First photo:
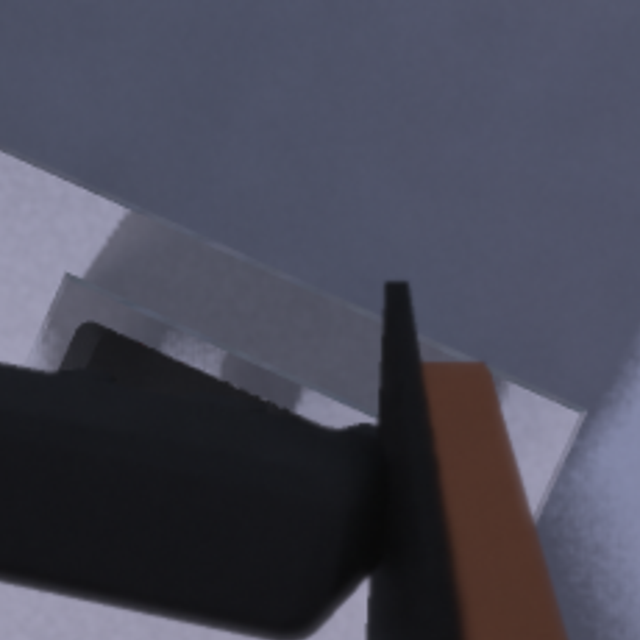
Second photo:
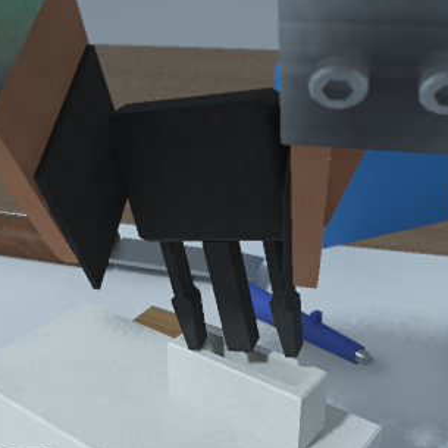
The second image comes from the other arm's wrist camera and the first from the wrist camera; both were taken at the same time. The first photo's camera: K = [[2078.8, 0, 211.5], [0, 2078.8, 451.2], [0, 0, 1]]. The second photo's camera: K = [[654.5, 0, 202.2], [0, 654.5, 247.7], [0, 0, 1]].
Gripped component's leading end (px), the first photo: x=229, y=430
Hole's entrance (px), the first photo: x=232, y=428
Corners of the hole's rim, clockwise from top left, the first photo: x=82, y=316, x=415, y=467, x=382, y=540, x=49, y=389
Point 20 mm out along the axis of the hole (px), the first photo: x=231, y=433
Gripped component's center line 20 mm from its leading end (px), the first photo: x=152, y=458
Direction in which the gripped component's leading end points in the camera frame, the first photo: [0.21, -0.08, 0.98]
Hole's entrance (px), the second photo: x=245, y=356
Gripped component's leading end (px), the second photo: x=244, y=346
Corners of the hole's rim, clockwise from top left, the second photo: x=183, y=340, x=200, y=328, x=311, y=372, x=296, y=388
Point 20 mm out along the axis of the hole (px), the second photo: x=247, y=248
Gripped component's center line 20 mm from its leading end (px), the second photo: x=220, y=240
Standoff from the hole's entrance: 2 mm
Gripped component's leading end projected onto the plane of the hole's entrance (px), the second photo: x=244, y=356
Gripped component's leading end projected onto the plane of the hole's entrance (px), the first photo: x=230, y=430
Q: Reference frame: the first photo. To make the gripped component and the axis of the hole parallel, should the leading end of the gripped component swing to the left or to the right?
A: Left
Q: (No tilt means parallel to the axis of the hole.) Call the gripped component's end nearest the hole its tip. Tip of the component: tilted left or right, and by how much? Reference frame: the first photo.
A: Right by 11°
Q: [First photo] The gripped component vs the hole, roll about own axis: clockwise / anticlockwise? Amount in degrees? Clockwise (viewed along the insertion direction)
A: 14° anticlockwise
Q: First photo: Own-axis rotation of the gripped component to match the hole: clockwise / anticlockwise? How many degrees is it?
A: 14° clockwise
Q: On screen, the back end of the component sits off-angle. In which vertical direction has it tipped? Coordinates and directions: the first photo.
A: Down
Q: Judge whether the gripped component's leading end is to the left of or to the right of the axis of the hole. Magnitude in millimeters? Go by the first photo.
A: 0 mm
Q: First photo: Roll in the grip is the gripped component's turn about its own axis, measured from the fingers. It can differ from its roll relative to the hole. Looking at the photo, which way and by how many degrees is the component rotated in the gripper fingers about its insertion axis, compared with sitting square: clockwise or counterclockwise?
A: clockwise, 10°
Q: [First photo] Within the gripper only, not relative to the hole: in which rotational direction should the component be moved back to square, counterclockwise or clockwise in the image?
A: Counterclockwise
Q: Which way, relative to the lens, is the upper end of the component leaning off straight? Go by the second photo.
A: Toward the lens
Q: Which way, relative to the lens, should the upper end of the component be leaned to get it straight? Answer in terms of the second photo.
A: Away from the lens
